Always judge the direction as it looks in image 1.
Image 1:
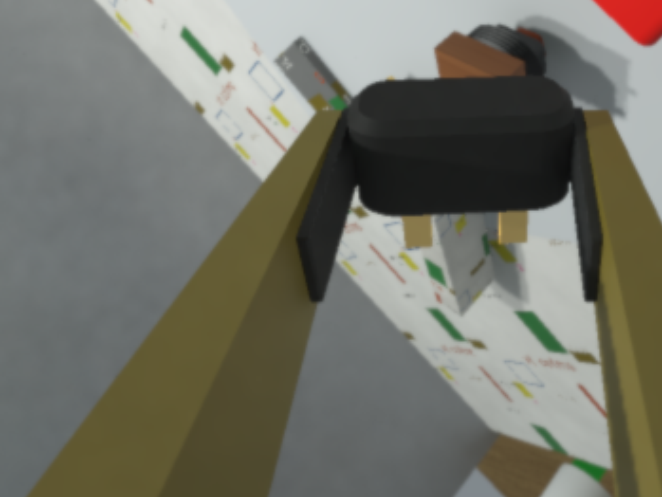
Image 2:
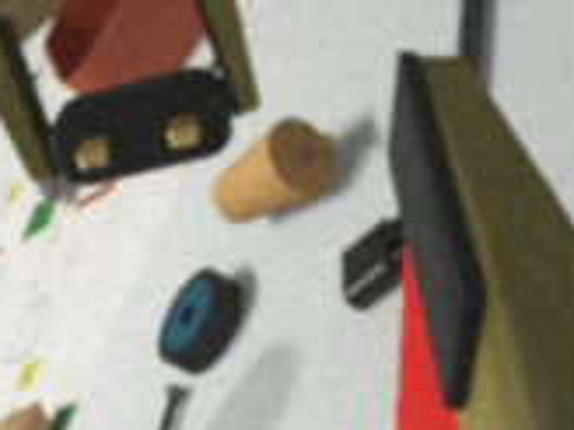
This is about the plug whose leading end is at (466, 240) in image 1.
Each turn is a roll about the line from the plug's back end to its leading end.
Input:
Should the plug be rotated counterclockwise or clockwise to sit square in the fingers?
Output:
Clockwise
